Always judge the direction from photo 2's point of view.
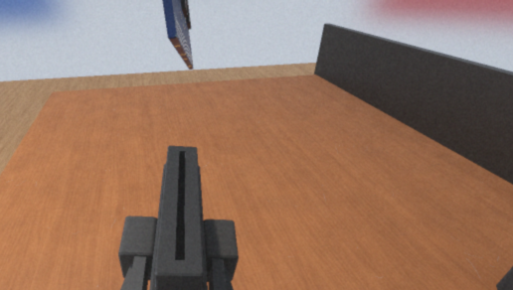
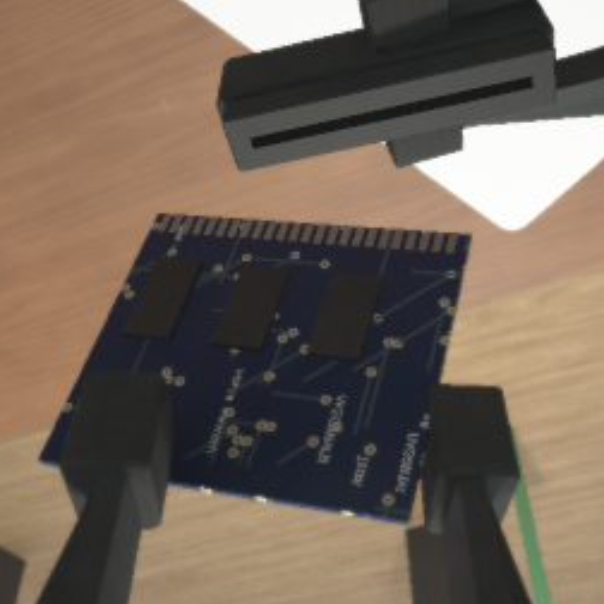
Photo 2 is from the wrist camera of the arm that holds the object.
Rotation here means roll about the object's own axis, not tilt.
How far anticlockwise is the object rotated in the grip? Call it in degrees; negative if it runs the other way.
+15.1
